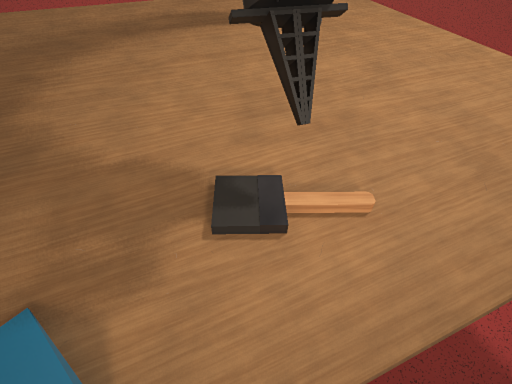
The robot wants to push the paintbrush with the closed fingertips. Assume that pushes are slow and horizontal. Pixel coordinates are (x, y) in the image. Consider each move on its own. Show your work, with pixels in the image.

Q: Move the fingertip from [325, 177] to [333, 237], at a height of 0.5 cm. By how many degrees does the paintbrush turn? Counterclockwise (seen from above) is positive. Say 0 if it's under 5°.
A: Center of mass: [274, 202]
Looking along the push, its line passes 5.6 cm left of the center of mass.
Pushing on the left turns it clockwise.
Answer: -35

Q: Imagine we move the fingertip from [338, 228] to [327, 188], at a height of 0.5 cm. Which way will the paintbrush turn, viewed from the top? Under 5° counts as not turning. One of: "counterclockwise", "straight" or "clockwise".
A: Center of mass: [274, 202]
Looking along the push, its line passes 5.9 cm right of the center of mass.
Pushing on the right turns it counterclockwise.
Answer: counterclockwise

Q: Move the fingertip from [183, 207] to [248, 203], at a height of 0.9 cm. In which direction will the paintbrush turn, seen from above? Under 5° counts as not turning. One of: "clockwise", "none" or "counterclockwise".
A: Center of mass: [274, 202]
Looking along the push, its line passes 0.1 cm right of the center of mass.
That leaves almost no lever to turn it.
Answer: none

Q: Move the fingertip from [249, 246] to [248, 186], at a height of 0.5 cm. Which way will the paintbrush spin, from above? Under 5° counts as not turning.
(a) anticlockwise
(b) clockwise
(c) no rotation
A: Center of mass: [274, 202]
Looking along the push, its line passes 2.6 cm left of the center of mass.
Pushing on the left turns it clockwise.
Answer: b

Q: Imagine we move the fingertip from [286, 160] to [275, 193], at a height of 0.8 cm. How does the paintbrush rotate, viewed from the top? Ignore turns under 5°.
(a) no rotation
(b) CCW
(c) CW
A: Center of mass: [274, 202]
Looking along the push, its line passes 0.1 cm right of the center of mass.
That leaves almost no lever to turn it.
Answer: a
